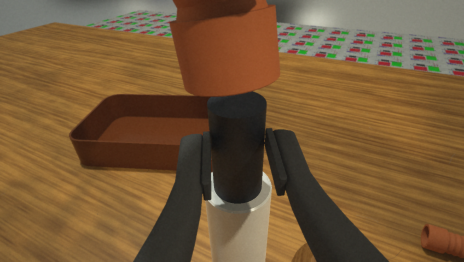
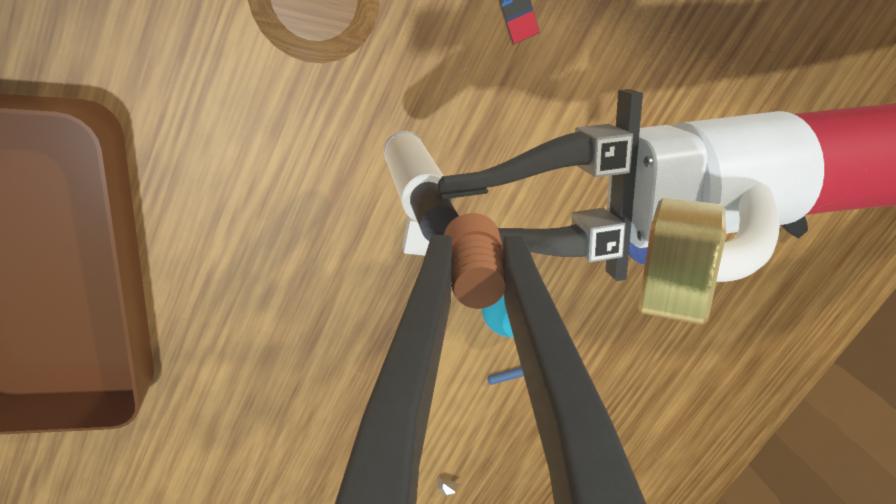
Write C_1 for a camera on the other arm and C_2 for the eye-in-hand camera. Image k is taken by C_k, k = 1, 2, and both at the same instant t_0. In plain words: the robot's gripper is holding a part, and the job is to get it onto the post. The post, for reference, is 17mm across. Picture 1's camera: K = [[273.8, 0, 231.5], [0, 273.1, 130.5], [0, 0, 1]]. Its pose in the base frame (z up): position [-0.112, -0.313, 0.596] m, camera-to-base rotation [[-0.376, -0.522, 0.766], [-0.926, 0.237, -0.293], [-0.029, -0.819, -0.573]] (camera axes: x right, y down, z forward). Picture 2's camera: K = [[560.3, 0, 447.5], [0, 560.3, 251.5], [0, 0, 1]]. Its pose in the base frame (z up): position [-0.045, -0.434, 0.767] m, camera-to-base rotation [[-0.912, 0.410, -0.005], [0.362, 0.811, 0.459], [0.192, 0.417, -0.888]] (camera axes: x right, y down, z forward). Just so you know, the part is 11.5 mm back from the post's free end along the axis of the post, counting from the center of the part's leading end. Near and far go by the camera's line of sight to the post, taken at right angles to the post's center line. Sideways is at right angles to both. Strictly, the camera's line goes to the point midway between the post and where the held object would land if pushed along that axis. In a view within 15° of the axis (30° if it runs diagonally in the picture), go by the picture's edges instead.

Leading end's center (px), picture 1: (232, 80)
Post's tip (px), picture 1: (236, 102)
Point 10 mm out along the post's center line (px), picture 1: (236, 69)
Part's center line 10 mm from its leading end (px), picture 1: (225, 35)
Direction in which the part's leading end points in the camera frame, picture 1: [0.15, 0.89, 0.44]
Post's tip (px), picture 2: (440, 225)
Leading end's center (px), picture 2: (471, 237)
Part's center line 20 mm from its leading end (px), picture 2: (475, 264)
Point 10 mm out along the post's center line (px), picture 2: (445, 234)
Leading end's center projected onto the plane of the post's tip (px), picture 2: (465, 226)
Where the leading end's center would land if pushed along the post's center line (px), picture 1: (233, 122)
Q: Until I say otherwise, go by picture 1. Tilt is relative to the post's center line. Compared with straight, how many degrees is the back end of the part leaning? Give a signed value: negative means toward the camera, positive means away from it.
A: +8°
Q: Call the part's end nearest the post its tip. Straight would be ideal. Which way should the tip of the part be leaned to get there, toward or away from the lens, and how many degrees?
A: Away from the lens, 8°
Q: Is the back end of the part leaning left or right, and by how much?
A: Left, 7°
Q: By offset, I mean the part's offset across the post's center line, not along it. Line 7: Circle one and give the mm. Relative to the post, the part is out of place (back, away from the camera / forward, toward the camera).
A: Forward, toward the camera, 10.2 mm
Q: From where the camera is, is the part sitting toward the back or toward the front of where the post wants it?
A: front
